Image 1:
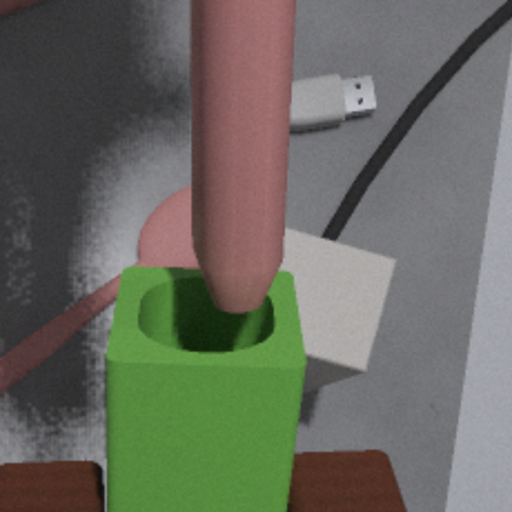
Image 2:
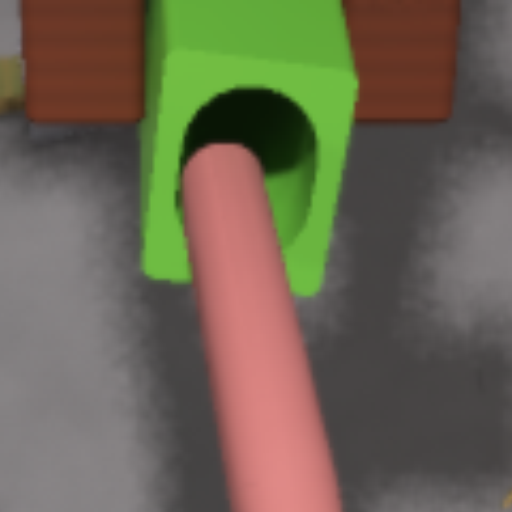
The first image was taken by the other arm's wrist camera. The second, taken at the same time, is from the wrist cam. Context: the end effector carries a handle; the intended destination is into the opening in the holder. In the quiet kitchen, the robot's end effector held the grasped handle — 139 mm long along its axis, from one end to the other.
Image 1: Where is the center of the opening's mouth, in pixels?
(206, 312)
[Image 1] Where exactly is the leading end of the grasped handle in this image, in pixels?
(235, 297)
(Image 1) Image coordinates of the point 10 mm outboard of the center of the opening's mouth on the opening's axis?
(213, 193)
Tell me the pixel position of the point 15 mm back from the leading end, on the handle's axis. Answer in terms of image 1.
(239, 107)
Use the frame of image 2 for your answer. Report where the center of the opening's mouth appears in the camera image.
(246, 178)
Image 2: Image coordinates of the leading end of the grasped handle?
(218, 183)
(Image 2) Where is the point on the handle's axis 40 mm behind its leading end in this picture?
(273, 450)
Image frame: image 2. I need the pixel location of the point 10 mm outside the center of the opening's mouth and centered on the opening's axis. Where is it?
(252, 235)
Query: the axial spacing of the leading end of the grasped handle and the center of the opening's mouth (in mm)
1.4 mm
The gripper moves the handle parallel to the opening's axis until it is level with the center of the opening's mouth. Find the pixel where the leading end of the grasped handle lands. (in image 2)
(218, 176)
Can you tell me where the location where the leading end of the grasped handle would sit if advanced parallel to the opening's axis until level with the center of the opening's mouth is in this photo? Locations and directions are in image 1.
(234, 312)
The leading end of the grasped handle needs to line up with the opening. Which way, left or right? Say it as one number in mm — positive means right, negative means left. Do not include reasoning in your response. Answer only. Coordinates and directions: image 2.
2.3
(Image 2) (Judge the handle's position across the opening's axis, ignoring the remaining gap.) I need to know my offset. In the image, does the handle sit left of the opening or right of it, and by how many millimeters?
Left of it, 2.3 mm
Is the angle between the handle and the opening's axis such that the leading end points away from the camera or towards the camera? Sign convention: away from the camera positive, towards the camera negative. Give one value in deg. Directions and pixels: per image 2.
-0.6
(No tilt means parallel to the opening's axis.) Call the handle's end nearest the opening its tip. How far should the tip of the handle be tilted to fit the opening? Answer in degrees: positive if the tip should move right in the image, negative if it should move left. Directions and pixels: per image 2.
+3.2°
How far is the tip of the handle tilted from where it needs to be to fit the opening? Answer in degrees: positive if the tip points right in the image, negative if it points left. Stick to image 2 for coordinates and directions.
-3.2°
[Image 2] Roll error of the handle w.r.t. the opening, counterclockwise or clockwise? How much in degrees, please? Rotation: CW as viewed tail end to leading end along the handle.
Counterclockwise, 9.8°
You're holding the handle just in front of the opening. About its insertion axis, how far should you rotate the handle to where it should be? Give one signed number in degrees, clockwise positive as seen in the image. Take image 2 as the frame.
+9.8°
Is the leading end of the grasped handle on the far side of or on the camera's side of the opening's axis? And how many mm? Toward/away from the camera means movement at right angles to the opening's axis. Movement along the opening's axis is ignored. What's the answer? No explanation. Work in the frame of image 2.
Camera's side, 0.5 mm
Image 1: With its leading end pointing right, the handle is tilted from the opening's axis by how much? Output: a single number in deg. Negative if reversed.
3.2
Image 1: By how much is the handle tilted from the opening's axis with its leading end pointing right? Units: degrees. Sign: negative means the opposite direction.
3.2
